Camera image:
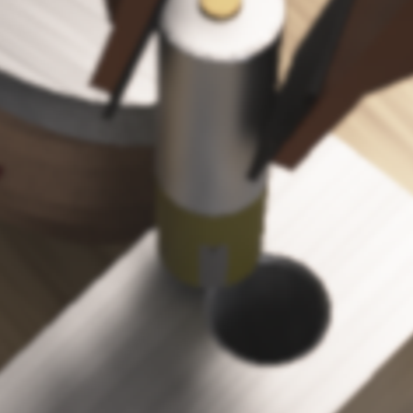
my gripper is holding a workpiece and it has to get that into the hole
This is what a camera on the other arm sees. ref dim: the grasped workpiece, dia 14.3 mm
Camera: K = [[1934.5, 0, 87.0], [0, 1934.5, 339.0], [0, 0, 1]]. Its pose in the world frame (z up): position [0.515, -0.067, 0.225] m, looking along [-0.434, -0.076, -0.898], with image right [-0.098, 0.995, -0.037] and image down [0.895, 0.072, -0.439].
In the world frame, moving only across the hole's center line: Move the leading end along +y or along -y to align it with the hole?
+y

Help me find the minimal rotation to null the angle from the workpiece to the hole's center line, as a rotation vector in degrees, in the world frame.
[0, 2, 0]

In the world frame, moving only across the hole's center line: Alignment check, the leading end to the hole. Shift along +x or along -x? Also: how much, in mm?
+x, 8.2 mm

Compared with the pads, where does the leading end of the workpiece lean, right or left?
right

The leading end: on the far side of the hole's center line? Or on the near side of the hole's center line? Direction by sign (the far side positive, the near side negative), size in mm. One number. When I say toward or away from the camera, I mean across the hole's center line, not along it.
8.2

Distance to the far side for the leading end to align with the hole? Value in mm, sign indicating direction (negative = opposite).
-8.2

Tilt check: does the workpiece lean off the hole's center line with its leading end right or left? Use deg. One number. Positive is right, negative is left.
0

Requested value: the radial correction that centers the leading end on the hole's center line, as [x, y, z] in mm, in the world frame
[8.2, 8.2, 0.0]

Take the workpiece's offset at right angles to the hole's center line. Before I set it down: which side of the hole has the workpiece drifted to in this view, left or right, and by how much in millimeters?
Left, 8.2 millimeters

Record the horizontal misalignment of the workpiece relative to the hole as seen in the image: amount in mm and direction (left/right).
8.2 mm left

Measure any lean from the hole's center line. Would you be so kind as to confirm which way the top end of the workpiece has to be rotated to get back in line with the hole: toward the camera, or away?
Toward

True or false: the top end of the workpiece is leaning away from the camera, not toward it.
True

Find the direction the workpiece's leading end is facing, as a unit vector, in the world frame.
[0.04, 0.00, -1.00]

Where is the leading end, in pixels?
(209, 242)

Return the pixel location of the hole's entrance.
(267, 309)

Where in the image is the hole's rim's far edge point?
(271, 259)

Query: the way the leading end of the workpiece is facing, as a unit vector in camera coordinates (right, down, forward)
[0.03, 0.47, 0.88]

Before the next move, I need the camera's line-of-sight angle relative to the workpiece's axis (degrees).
31 deg

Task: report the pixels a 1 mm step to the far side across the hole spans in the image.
6.8

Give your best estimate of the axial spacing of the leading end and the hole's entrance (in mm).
2.1 mm

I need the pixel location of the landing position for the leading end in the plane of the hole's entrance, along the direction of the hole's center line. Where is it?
(209, 250)
